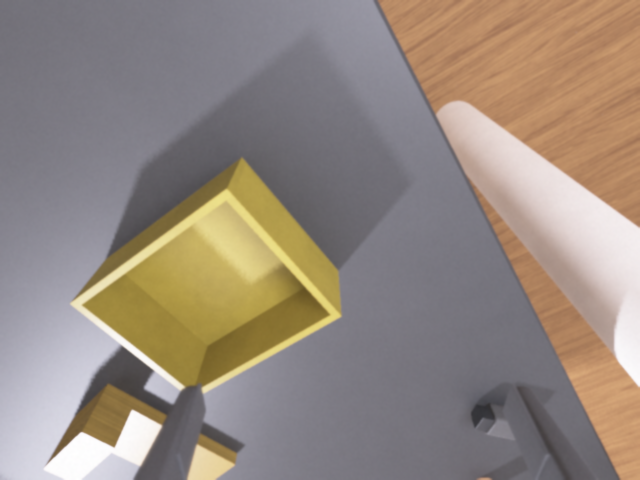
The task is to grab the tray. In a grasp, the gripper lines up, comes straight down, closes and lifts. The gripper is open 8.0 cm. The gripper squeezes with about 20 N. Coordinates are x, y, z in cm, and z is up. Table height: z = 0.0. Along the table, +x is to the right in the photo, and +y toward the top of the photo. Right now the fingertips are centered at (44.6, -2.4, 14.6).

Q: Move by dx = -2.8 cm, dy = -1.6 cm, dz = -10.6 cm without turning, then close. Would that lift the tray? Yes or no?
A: Yes

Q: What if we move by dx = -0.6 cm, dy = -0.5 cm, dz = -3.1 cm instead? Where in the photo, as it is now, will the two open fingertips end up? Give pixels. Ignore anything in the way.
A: (210, 332) and (451, 333)

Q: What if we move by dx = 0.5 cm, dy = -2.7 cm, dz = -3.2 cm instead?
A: (248, 377) and (471, 377)

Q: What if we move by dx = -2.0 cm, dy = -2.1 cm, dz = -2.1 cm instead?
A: (168, 388) and (409, 388)

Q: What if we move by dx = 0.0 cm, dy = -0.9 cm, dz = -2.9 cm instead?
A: (227, 344) and (468, 344)

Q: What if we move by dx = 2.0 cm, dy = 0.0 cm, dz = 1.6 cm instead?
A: (275, 452) and (619, 452)

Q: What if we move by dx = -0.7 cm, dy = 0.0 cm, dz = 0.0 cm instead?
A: (177, 396) and (480, 397)
